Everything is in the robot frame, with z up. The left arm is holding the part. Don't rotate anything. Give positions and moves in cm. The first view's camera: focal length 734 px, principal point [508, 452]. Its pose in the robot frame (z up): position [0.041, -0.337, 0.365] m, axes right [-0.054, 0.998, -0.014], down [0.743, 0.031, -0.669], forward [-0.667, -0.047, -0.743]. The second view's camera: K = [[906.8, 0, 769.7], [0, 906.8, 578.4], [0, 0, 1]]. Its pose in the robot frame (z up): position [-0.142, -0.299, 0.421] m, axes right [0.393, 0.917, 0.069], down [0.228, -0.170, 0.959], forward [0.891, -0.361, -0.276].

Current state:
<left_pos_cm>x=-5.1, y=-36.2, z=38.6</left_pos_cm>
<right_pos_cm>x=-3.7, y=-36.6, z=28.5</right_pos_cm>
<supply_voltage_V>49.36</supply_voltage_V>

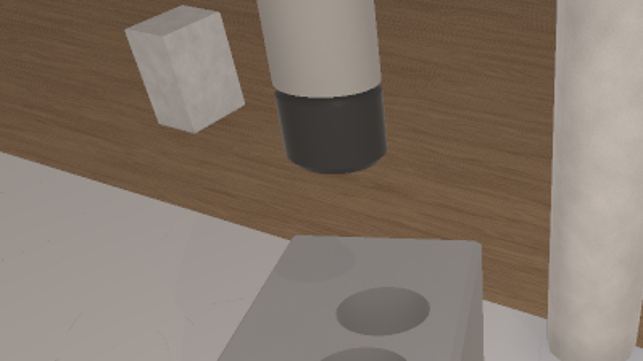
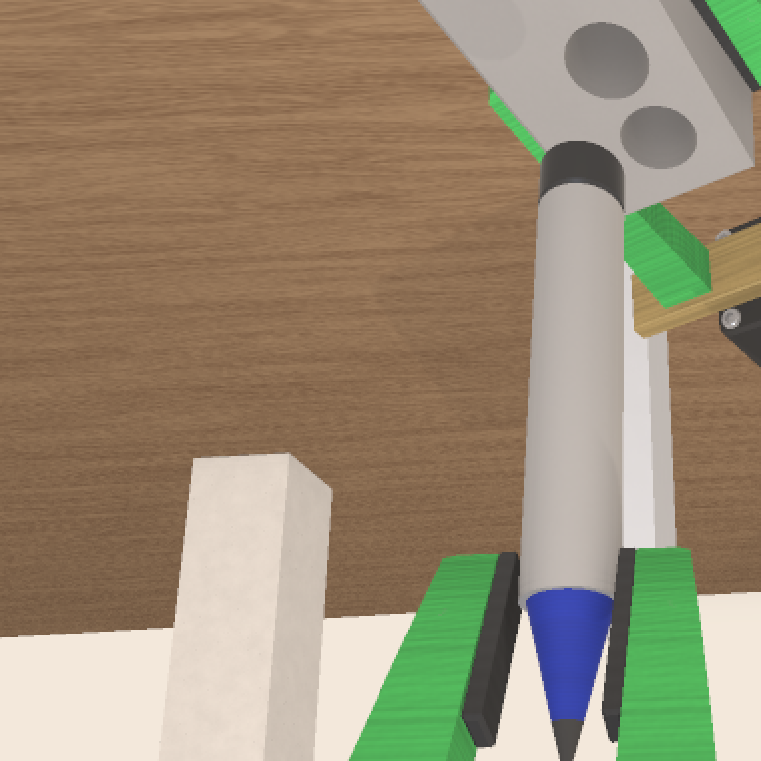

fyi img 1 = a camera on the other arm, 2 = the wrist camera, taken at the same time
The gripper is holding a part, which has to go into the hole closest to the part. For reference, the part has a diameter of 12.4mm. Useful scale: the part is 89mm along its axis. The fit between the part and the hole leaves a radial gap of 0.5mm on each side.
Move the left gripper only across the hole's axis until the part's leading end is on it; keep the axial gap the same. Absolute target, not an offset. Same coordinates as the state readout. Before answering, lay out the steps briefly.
Now at x=-5.1, y=-36.2, z=38.6
Move by x=0.0, y=0.3, z=0.0
x: -5.1 + 0.0 = -5.1
y: -36.2 + 0.3 = -35.9
z: 38.6 + 0.0 = 38.6
Answer: x=-5.1, y=-35.9, z=38.6
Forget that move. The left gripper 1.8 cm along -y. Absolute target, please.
x=-5.1, y=-38.0, z=38.6
